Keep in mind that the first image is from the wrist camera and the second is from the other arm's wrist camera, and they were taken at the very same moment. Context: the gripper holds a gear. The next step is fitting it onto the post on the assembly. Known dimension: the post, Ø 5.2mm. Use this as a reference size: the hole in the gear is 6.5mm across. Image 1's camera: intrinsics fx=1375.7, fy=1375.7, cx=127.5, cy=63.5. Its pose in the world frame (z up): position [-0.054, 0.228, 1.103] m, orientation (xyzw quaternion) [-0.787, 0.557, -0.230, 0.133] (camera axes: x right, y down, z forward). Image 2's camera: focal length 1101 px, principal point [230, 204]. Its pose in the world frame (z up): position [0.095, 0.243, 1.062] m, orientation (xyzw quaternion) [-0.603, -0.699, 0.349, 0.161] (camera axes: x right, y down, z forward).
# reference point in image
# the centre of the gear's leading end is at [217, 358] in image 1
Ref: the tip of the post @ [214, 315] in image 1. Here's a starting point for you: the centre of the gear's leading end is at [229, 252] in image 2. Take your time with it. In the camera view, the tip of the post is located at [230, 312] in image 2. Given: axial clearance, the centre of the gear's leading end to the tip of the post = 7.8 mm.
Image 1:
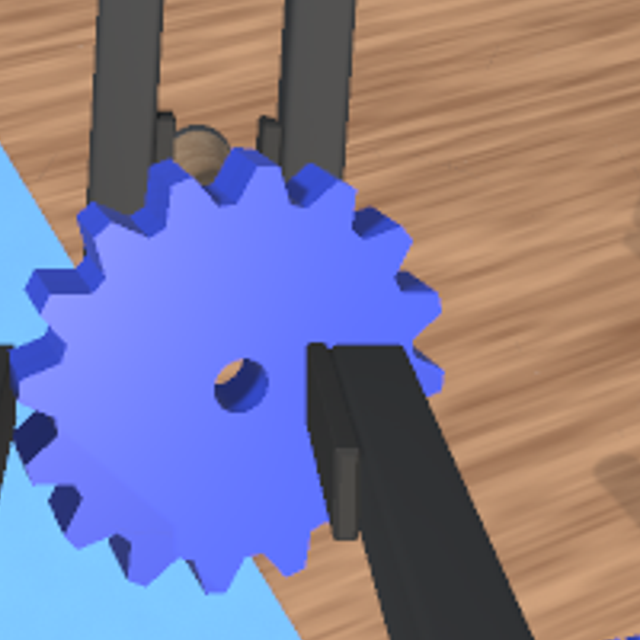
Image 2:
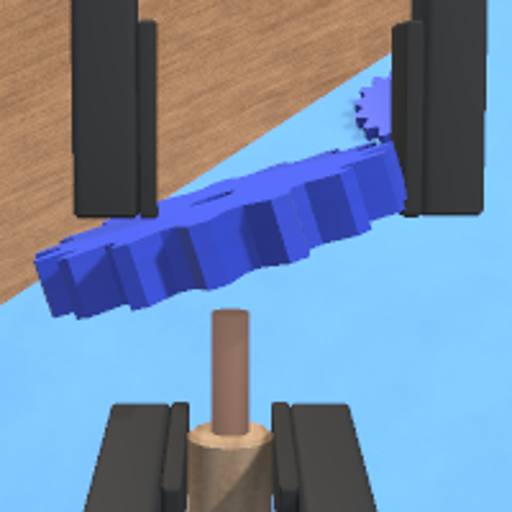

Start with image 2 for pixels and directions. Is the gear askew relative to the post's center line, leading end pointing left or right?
Right
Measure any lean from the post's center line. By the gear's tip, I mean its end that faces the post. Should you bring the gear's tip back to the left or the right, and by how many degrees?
The left, 18°
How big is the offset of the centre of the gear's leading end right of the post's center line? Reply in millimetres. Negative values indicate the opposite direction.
-0.1
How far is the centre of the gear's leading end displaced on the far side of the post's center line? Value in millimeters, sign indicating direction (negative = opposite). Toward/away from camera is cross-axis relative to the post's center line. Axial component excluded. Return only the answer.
2.2
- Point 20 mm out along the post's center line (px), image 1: [222, 384]
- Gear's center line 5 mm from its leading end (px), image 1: [232, 376]
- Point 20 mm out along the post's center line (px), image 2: [230, 163]
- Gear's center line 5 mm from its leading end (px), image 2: [218, 217]
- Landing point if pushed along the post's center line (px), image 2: [229, 309]
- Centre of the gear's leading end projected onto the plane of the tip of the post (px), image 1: [214, 332]
